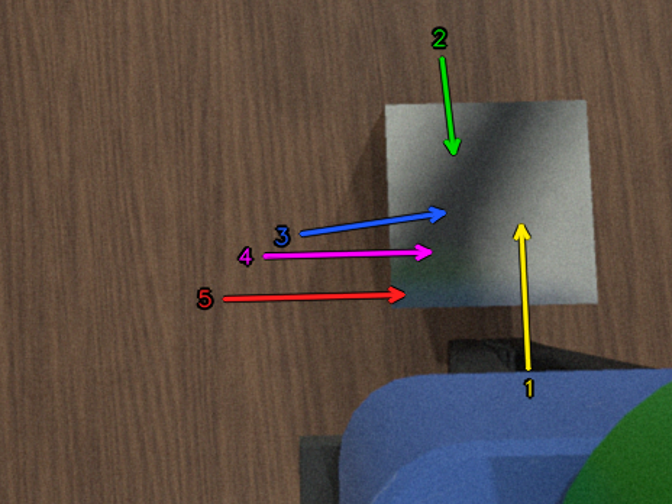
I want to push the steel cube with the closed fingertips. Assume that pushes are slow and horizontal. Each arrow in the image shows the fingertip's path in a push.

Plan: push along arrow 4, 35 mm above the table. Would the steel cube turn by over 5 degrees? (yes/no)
yes
